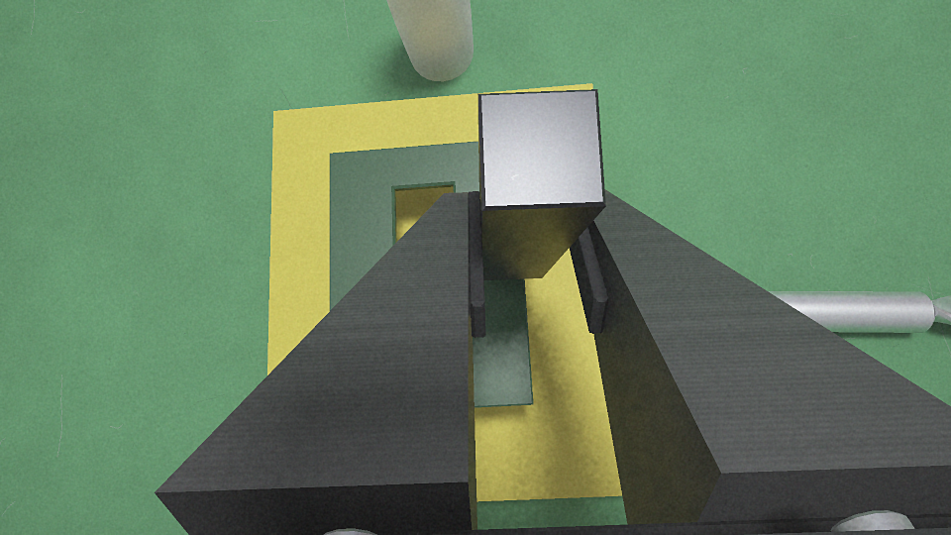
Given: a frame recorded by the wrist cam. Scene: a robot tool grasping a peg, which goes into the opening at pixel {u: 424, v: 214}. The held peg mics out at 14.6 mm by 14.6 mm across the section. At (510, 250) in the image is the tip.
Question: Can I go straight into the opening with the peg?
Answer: No. Swing the peg's back end 2.4 deg to the left and 4.3 deg away from the viewer, pivoting on its tip. Move the peg 17 mm to the left and 17 mm away from the viewer. Then guide it straight in.
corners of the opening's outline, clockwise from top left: (393, 188), (452, 183), (455, 241), (395, 245)
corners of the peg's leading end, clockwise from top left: (481, 223), (537, 221), (540, 276), (483, 278)
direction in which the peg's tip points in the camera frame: [0.01, 0.14, 0.99]
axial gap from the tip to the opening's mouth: 3 mm
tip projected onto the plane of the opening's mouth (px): (510, 252)
